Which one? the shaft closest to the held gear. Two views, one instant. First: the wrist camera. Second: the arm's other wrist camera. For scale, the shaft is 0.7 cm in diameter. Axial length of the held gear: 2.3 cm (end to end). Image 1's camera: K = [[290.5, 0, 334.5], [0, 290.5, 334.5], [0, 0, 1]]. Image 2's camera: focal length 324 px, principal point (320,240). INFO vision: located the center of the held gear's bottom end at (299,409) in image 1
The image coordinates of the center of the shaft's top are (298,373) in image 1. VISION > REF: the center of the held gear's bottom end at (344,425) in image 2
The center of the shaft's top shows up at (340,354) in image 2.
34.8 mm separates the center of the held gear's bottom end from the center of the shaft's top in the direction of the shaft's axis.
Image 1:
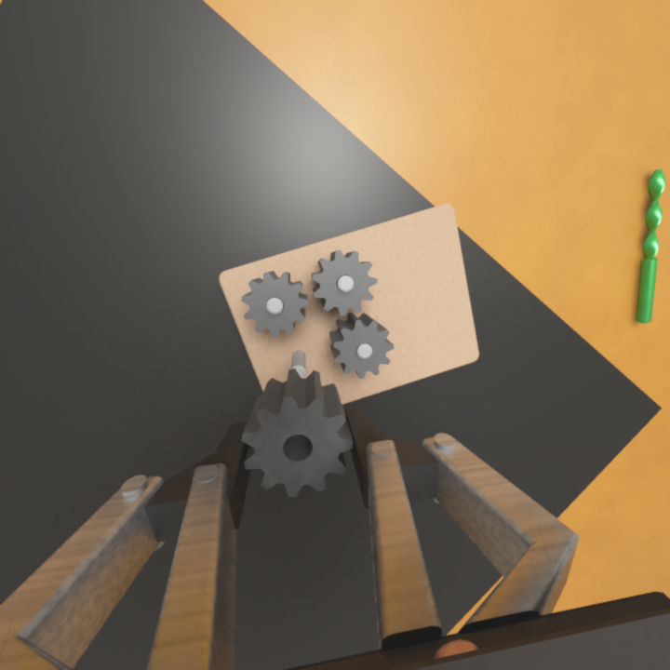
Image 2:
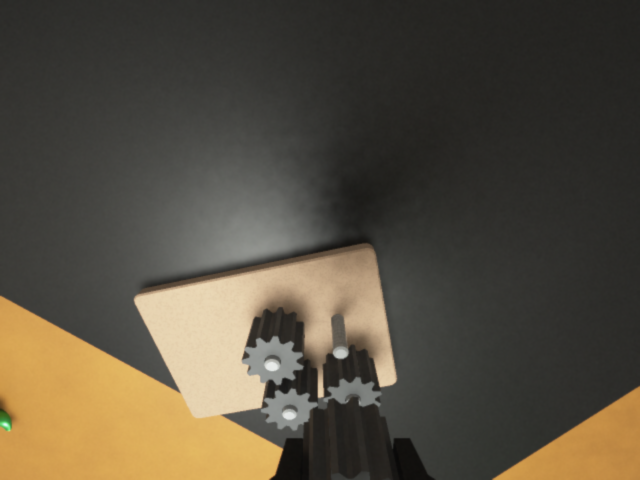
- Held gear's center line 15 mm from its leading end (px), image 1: (298,432)
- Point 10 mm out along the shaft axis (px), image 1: (297,381)
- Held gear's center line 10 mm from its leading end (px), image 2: (347,454)
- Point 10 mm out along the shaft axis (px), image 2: (342,370)
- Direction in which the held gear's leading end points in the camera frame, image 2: [-0.02, -0.42, 0.91]
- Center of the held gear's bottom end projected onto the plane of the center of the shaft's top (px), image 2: (338,354)
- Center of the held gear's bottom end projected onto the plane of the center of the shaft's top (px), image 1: (300,372)

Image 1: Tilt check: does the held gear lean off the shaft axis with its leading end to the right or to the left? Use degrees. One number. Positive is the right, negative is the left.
1

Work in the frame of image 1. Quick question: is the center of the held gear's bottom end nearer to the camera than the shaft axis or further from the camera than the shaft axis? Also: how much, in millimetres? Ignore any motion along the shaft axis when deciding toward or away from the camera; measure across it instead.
0.6 mm nearer

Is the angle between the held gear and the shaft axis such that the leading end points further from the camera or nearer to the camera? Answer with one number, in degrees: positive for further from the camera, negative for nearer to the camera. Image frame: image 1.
3

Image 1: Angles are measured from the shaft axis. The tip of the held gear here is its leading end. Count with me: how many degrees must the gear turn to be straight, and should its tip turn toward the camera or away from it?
3 degrees, toward the camera.
